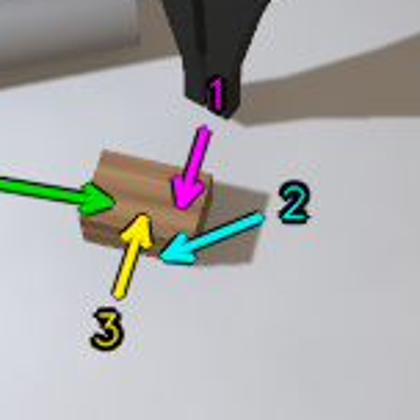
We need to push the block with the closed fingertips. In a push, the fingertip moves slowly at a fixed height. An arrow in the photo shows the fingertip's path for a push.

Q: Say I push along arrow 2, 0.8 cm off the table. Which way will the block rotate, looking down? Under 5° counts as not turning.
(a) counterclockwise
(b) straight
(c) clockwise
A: c
